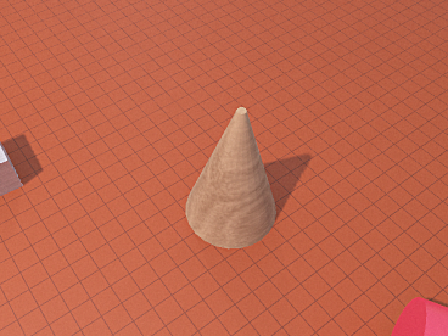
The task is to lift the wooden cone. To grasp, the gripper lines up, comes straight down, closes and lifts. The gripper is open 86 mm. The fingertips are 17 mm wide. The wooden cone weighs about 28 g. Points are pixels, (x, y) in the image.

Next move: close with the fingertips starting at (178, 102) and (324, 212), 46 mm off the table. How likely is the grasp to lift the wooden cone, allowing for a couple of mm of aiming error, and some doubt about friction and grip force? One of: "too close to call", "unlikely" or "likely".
likely
